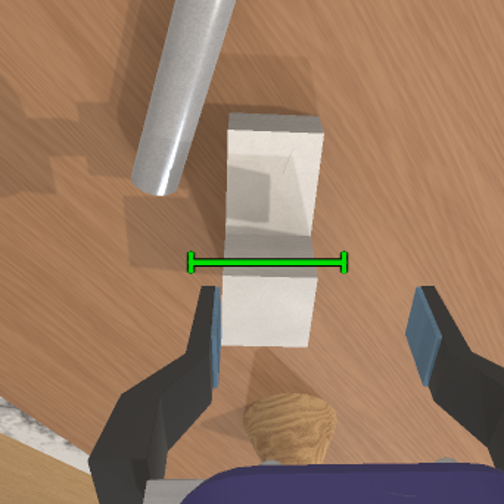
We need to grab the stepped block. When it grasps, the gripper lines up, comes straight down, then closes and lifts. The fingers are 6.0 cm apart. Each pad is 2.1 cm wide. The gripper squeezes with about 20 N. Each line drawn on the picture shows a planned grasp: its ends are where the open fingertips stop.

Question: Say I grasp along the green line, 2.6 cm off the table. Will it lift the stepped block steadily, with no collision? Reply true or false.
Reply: true
